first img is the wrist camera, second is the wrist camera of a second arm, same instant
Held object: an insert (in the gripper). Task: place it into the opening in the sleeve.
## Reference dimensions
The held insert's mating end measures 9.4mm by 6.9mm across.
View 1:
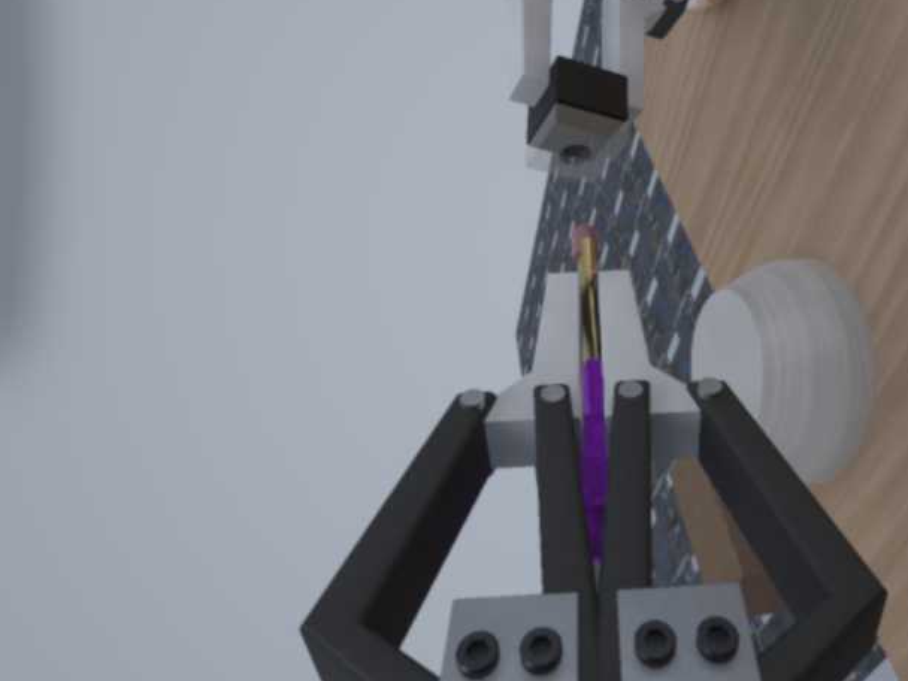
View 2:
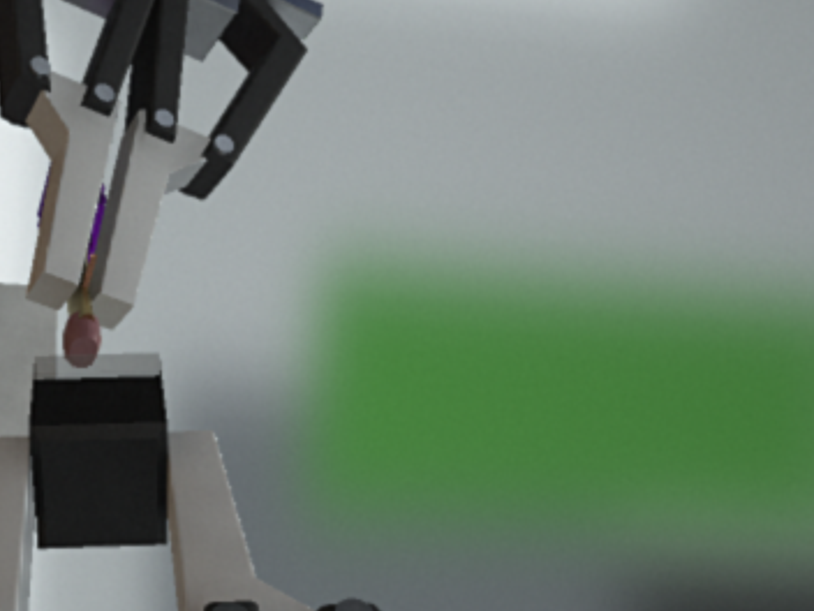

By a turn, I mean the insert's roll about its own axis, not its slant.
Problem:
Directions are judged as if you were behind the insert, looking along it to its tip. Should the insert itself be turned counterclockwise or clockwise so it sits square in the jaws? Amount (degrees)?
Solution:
counterclockwise, 9 deg
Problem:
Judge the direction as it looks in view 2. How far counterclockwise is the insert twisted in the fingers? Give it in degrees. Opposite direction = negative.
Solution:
+9
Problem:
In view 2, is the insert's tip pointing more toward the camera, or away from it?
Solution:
toward
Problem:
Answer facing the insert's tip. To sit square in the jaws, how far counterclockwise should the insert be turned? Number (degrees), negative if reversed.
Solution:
-9
